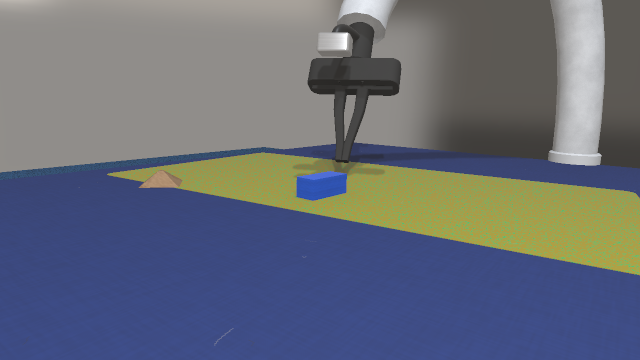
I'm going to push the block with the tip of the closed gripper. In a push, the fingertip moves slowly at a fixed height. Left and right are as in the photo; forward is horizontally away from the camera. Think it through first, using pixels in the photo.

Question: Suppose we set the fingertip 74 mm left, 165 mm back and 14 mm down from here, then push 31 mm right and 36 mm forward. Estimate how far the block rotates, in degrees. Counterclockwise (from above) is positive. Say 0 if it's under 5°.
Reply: Center of mass: [322, 185]
Path: [276, 195] to [307, 189]
The line of the push goes through the center of mass.
That leaves almost no lever to turn it.
Answer: 0
